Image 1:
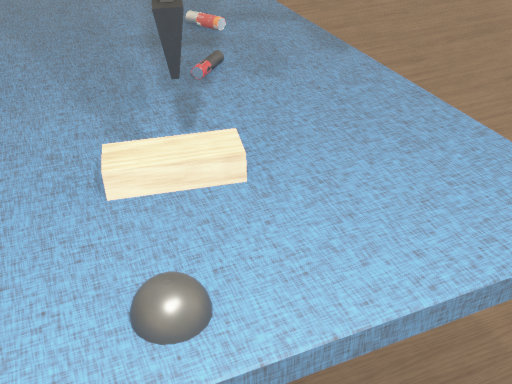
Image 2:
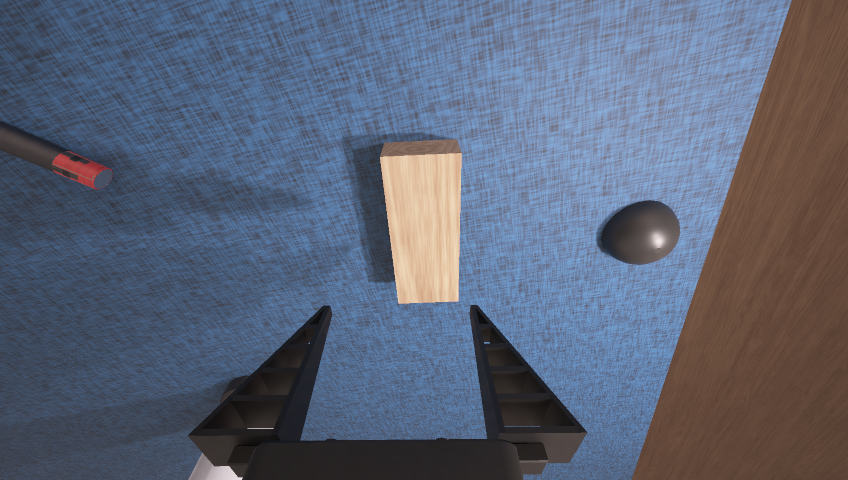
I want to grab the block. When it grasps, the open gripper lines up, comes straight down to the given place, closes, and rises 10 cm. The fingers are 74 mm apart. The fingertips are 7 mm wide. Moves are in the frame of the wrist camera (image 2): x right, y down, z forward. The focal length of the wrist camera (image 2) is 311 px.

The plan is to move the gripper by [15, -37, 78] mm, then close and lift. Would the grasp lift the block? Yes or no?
Yes
